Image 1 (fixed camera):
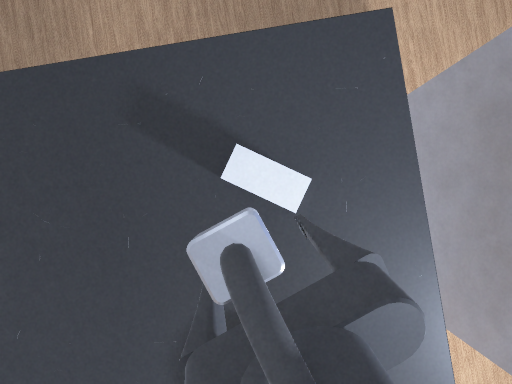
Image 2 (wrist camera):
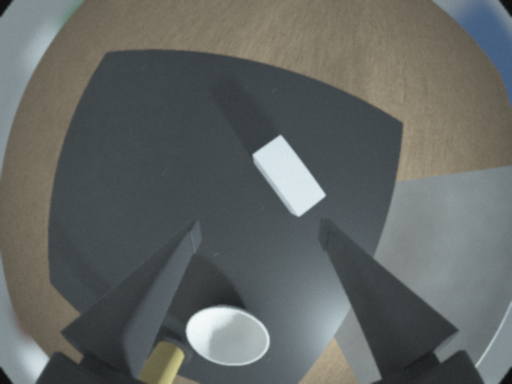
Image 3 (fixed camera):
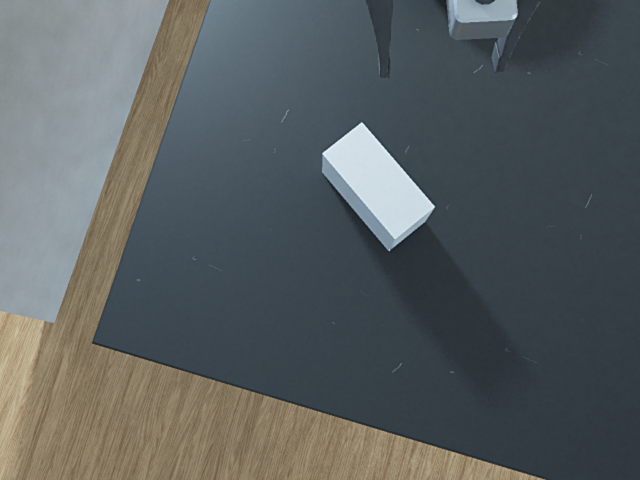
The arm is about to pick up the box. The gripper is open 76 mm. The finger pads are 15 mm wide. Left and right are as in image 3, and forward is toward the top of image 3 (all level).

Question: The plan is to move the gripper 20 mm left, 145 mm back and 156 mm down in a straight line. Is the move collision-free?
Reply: Yes
